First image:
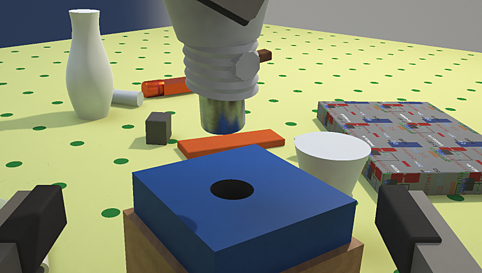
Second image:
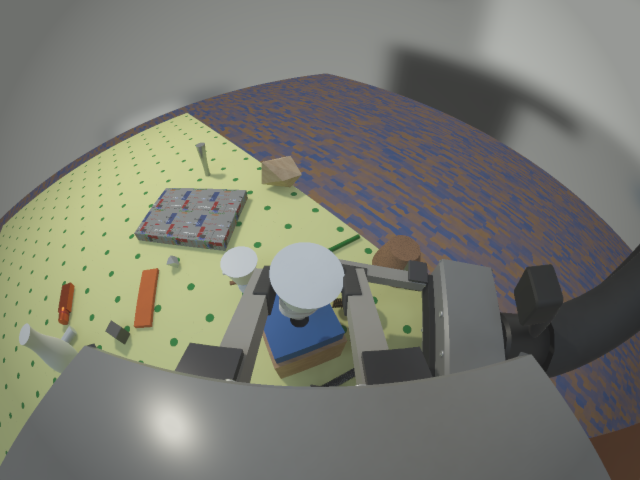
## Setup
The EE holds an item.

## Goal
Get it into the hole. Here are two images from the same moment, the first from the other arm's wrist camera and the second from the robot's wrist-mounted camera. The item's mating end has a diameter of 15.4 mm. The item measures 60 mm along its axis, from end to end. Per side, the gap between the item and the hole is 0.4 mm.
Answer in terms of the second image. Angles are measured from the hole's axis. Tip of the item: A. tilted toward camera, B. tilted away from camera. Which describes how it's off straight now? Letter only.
B

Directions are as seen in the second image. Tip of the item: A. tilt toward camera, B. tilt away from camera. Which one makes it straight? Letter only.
A

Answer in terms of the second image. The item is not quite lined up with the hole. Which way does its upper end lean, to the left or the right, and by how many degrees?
To the right, 6°

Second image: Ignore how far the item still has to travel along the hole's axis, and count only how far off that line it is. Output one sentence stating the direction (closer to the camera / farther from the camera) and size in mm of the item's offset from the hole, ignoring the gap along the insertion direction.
The item is 3.8 mm closer to the camera.

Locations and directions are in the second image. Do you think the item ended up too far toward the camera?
Yes
